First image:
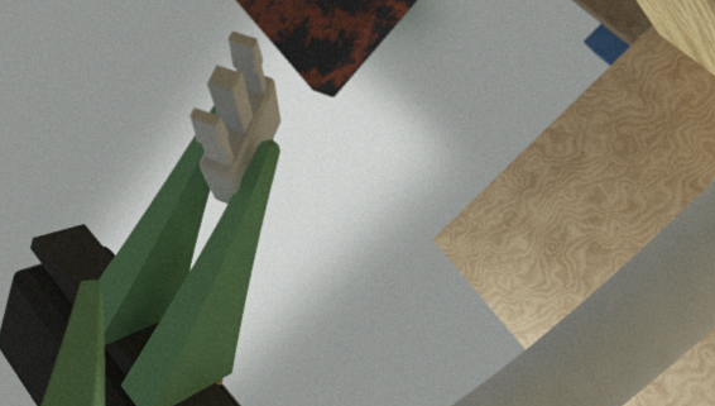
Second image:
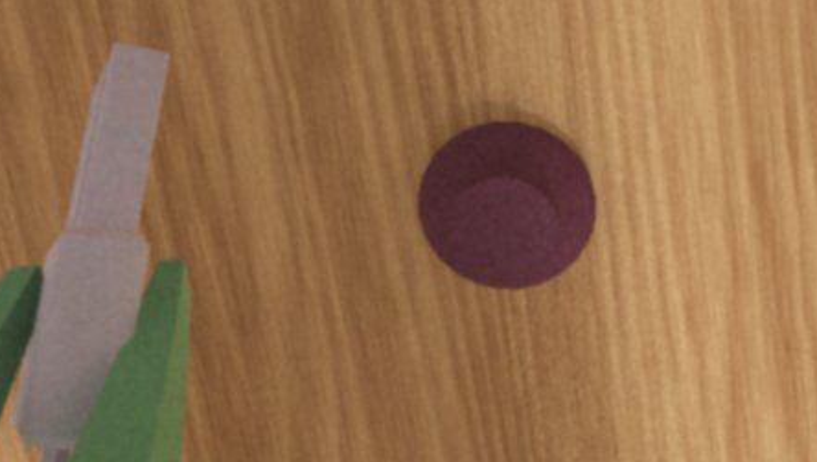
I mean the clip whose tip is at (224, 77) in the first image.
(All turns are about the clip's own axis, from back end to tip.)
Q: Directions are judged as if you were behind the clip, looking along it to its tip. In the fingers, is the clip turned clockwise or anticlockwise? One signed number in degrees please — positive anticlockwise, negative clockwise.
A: -25
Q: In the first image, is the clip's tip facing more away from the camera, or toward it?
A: Toward
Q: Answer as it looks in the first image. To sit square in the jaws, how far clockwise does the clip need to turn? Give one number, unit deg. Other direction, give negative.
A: +25
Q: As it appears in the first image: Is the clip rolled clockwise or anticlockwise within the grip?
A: Anticlockwise
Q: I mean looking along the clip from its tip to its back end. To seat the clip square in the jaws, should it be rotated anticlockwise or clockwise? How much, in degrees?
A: Clockwise, 25°
